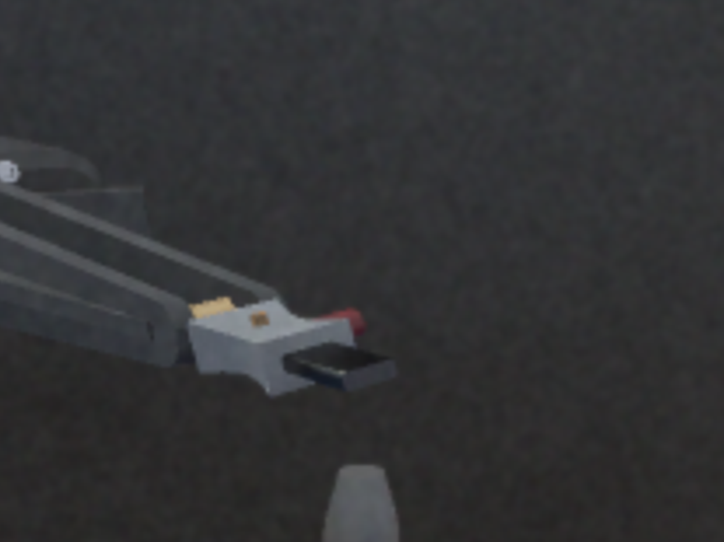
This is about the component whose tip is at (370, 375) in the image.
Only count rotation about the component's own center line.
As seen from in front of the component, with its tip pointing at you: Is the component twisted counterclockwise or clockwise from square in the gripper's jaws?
Counterclockwise
